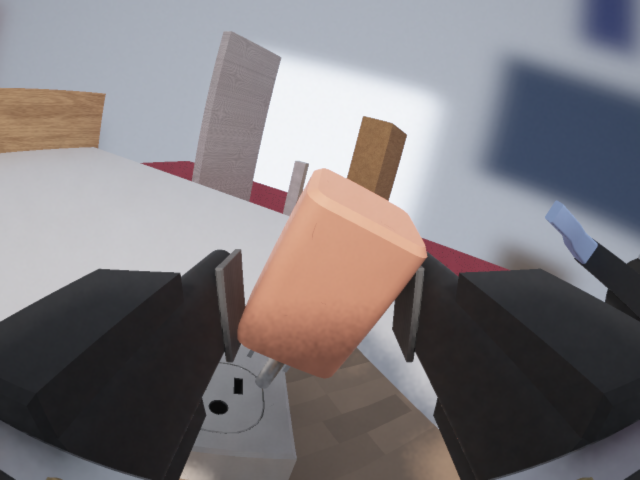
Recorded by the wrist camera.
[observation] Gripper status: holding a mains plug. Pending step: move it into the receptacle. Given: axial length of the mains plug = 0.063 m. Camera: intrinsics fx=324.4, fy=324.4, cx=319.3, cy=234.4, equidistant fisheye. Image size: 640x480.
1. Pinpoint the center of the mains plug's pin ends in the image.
(265, 369)
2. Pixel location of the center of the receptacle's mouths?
(219, 394)
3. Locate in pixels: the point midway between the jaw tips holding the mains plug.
(319, 291)
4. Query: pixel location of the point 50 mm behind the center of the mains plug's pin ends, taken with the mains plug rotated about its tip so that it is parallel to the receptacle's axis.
(297, 224)
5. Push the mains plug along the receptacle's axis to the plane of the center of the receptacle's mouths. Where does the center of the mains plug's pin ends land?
(259, 396)
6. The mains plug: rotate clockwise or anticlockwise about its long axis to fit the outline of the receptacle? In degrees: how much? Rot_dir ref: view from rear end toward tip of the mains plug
anticlockwise, 11°
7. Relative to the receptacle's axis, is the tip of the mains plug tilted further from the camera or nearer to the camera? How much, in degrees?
further, 8°
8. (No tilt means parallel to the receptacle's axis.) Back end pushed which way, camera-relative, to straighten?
Away from the camera.
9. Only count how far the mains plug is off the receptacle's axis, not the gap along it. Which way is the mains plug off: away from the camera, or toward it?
away
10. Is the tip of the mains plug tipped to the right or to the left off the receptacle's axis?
left
